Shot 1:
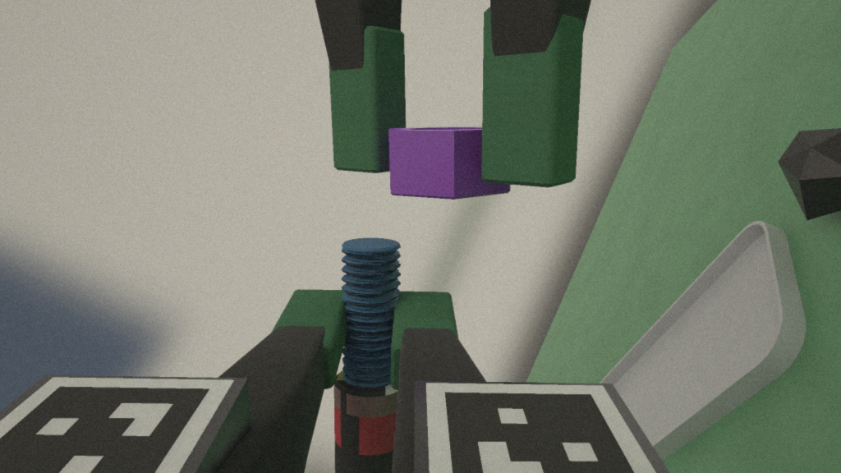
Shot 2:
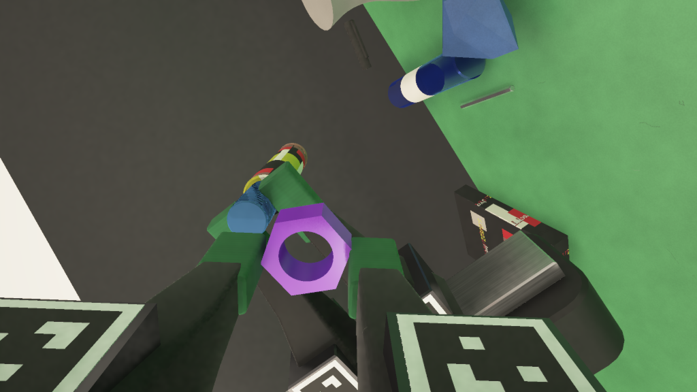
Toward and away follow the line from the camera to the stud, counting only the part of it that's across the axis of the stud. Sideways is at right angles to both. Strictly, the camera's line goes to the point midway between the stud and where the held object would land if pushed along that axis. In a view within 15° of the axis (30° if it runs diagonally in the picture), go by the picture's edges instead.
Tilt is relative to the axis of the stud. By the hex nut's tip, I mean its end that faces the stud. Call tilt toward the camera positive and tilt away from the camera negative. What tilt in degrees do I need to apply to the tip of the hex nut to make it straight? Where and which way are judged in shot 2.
-2.7°
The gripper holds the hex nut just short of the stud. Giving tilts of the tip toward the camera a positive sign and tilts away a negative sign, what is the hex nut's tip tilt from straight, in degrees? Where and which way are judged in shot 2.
+2.7°
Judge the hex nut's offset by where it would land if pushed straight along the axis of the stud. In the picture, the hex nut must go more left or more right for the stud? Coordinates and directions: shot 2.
More left
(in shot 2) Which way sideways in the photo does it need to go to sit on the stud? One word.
left
